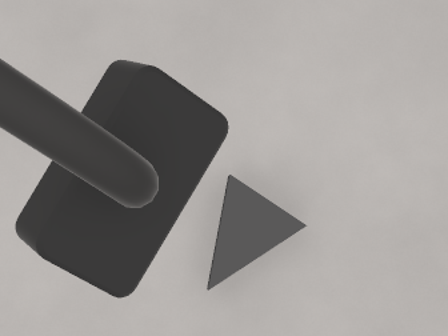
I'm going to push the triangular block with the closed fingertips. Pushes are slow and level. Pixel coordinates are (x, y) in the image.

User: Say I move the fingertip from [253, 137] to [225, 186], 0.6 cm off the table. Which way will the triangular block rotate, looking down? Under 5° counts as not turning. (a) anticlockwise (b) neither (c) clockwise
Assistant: a
